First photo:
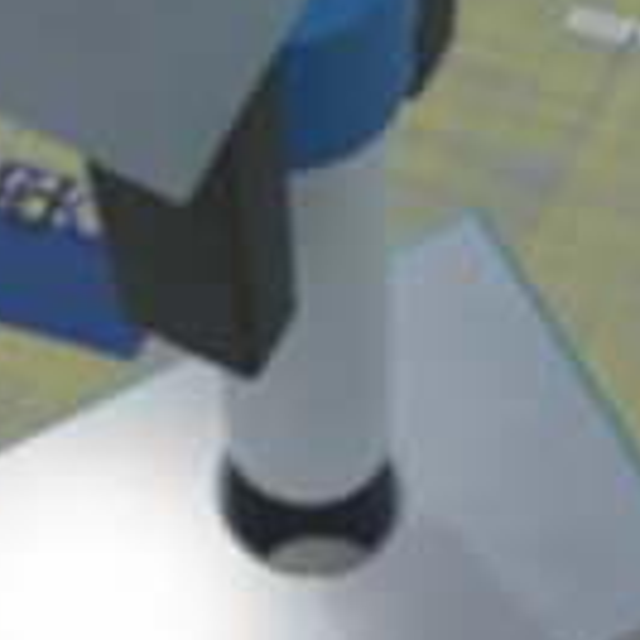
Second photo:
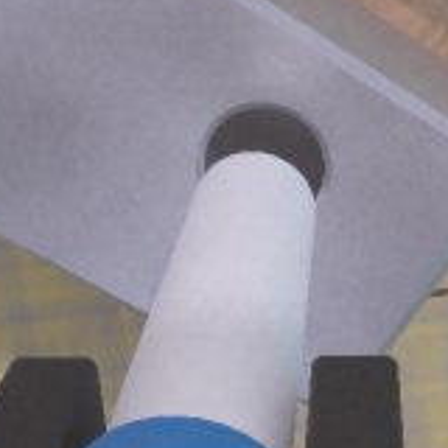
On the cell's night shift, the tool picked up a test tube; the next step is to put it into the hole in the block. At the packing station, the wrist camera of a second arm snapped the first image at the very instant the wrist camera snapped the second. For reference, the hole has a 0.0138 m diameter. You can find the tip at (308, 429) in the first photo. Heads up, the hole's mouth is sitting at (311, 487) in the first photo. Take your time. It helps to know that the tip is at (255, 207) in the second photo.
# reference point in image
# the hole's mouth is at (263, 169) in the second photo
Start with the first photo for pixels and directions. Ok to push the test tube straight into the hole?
Yes. It's lined up and straight, so guide it straight in.
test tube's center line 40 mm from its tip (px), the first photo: (288, 176)
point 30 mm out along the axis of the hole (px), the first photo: (299, 328)
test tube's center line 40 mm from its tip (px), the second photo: (210, 401)
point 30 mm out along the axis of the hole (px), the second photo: (239, 277)
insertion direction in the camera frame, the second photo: [0.00, -0.50, 0.87]
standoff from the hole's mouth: 12.0 mm
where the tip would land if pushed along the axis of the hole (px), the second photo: (263, 170)
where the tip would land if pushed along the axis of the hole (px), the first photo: (312, 488)
